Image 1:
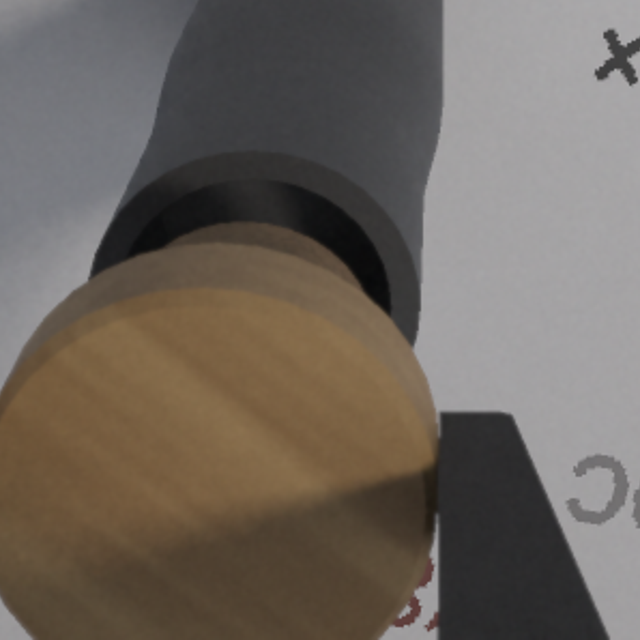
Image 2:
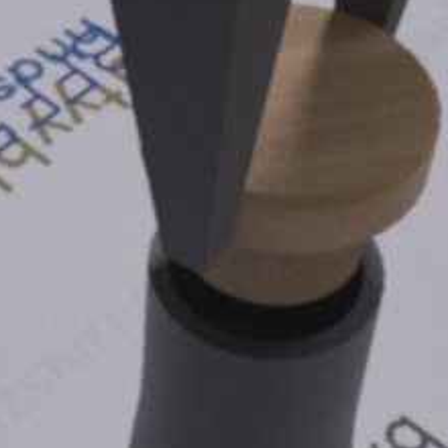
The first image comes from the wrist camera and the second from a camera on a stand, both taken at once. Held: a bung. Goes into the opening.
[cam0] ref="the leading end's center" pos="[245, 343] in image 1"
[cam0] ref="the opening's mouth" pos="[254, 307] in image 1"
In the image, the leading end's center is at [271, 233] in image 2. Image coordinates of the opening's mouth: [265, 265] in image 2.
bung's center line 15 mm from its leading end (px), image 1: [223, 431]
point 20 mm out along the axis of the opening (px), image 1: [227, 417]
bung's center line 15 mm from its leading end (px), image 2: [281, 157]
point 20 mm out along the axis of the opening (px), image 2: [278, 166]
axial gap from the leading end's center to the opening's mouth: 6.8 mm
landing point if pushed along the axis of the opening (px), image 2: [266, 266]
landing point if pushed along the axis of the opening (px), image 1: [254, 309]

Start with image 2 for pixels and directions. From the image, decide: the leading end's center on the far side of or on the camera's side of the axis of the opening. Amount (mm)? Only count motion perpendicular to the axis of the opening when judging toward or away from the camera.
0.1 mm to the camera's side

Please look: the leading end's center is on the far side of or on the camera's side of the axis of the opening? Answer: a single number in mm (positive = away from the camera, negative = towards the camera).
-0.1
